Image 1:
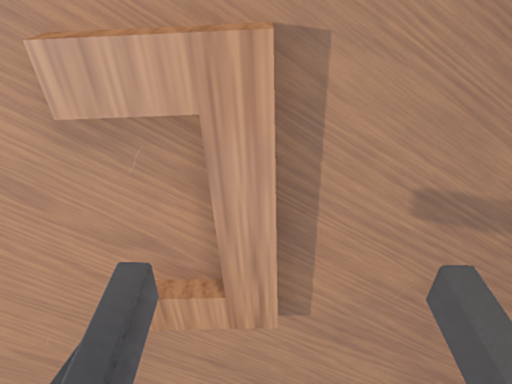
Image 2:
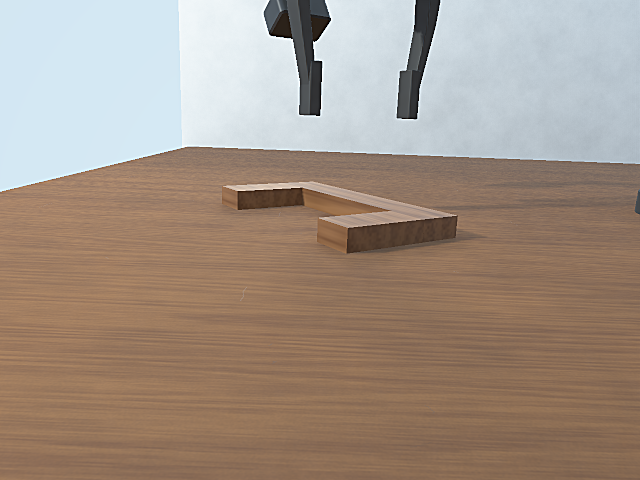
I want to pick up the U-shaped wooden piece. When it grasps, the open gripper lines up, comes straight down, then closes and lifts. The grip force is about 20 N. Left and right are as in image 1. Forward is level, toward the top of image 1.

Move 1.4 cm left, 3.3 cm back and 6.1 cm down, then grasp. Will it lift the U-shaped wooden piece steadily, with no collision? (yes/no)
yes

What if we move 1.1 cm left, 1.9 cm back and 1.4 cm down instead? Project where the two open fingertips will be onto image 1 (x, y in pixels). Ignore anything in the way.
(142, 286) and (366, 288)

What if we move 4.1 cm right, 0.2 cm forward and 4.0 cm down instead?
(290, 194) and (499, 195)

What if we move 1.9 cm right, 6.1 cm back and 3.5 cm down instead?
(237, 310) and (404, 312)

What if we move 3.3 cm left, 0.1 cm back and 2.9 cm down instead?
(83, 217) and (303, 219)

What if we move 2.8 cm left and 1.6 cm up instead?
(26, 329) and (342, 332)

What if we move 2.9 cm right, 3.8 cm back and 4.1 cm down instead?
(259, 268) and (435, 269)
